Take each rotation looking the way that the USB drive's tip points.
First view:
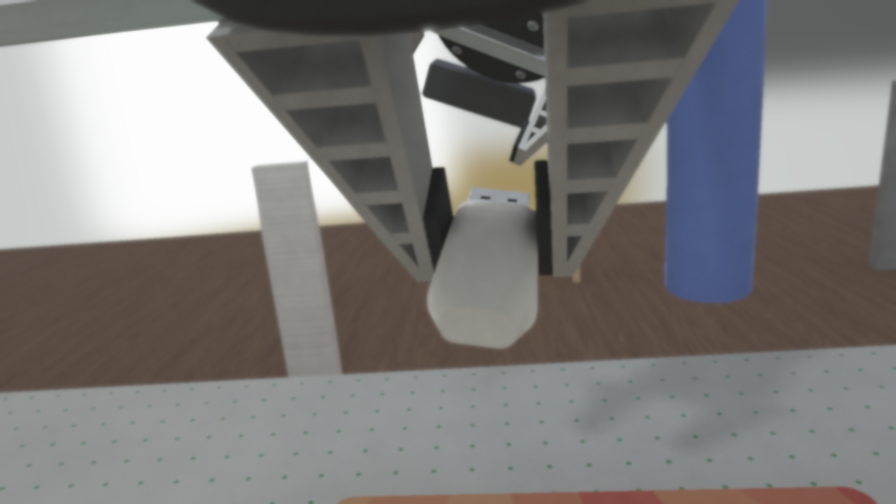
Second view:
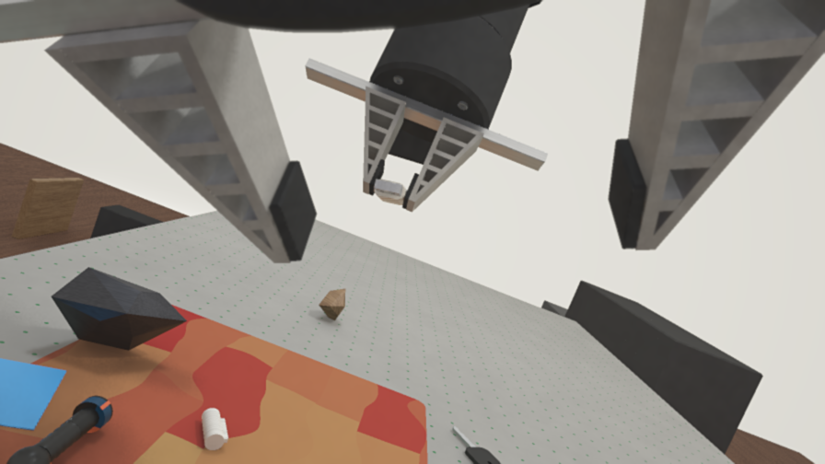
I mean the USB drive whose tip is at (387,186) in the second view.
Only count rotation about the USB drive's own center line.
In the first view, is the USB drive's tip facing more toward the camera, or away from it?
Away
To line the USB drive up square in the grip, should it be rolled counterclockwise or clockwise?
Counterclockwise
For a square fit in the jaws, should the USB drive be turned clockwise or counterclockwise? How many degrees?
10 deg counterclockwise
